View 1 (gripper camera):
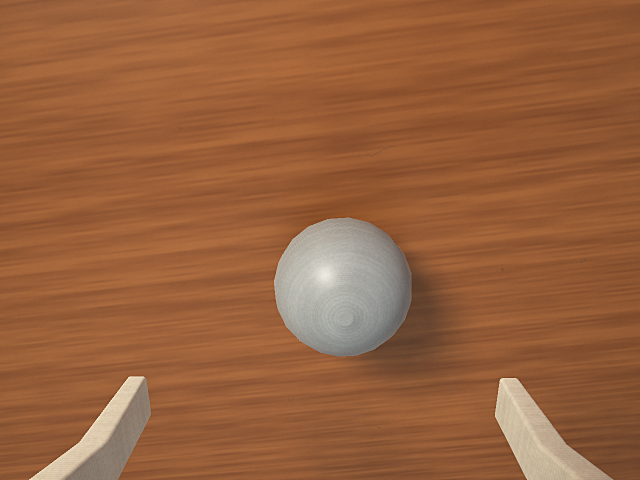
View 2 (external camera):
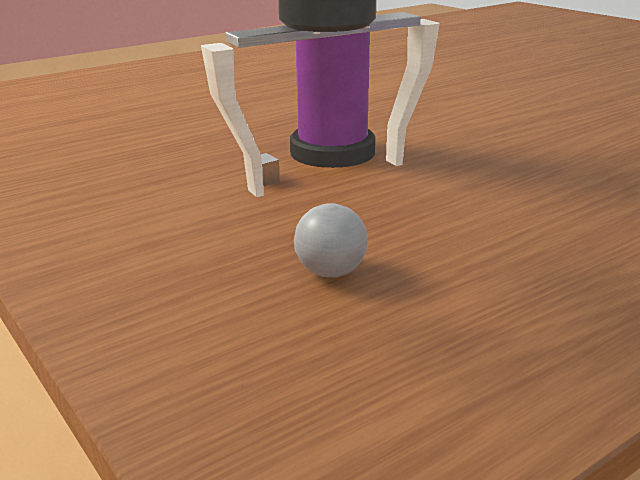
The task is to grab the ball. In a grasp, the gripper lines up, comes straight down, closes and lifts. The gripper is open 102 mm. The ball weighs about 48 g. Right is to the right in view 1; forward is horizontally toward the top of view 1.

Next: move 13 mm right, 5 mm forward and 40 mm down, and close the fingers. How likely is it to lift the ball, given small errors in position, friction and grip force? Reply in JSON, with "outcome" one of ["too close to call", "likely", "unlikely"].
{"outcome": "too close to call"}
